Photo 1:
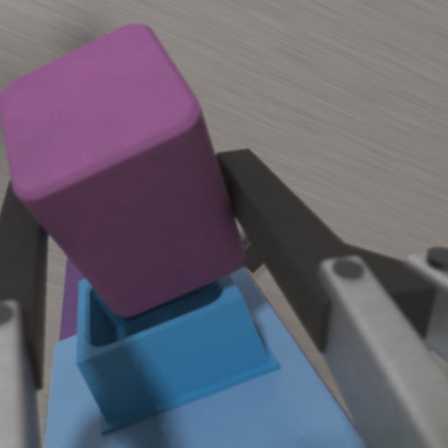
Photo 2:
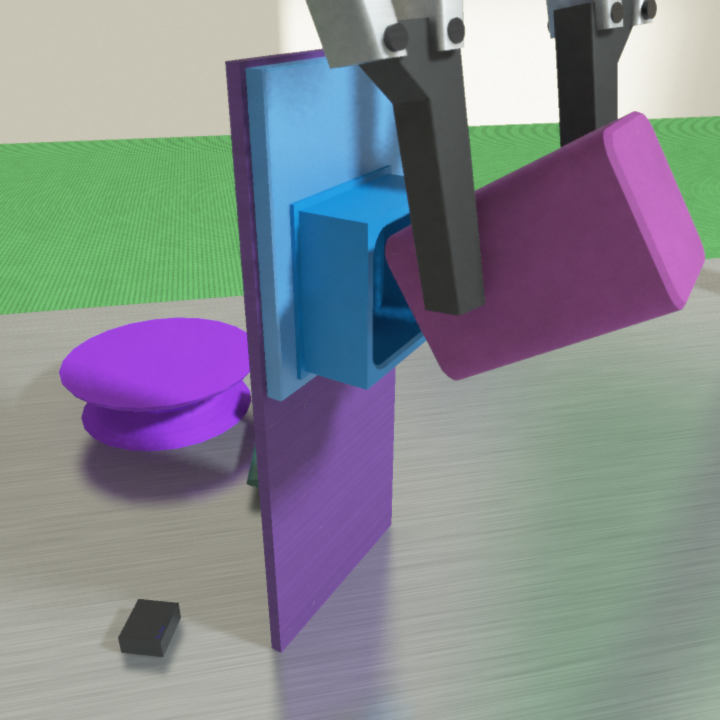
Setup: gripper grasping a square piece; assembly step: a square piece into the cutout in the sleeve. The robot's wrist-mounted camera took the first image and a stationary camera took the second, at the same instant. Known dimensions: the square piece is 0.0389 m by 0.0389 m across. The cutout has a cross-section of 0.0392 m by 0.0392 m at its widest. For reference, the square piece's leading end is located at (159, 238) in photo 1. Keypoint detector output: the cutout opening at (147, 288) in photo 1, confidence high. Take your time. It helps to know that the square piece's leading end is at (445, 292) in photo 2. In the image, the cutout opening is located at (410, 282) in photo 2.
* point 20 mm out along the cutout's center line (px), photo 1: (121, 231)
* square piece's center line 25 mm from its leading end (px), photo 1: (132, 187)
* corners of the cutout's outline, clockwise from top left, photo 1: (88, 282), (195, 238), (226, 295), (88, 350)
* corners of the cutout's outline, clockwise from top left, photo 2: (375, 233), (444, 197), (437, 321), (374, 373)
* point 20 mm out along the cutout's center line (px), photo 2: (476, 297)
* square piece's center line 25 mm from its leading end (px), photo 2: (530, 256)
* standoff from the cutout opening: 15.1 mm
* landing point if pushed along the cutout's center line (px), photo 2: (394, 280)
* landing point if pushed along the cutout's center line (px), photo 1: (178, 282)
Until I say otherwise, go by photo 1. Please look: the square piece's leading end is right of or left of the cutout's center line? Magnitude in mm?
9.1 mm right
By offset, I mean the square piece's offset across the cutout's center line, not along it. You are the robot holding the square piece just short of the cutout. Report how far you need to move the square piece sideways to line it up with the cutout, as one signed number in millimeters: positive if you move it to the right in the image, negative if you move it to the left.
-9.1 mm
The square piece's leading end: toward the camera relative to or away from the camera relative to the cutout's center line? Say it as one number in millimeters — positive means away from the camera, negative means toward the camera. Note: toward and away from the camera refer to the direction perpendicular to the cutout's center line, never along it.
-4.3
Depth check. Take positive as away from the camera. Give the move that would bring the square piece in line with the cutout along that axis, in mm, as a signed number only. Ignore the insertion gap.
+4.3
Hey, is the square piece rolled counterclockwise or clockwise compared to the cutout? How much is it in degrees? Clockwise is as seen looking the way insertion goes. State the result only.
0°
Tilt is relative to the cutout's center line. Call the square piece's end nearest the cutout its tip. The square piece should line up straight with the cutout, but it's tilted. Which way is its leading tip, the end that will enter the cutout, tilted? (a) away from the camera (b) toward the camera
a
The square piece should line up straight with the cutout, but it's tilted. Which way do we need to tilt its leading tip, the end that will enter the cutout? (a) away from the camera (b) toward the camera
b
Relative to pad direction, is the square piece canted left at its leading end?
no
